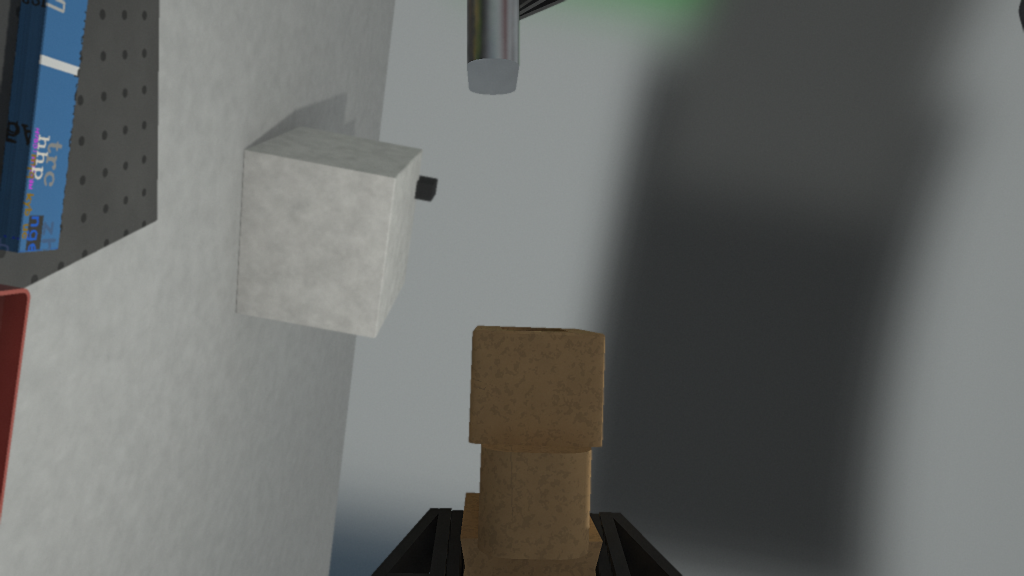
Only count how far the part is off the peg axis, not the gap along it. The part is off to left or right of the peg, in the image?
Right

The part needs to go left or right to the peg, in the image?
Left

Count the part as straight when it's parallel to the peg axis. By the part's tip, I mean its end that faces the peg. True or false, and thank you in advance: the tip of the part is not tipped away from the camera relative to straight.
False

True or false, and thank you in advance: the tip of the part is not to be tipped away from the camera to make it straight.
True

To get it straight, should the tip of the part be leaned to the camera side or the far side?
Lean it 2° to the camera side.

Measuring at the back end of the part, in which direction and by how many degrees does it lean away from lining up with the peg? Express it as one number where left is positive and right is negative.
+2°

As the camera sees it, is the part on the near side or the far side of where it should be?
the near side

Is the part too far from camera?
No

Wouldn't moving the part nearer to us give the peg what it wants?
No
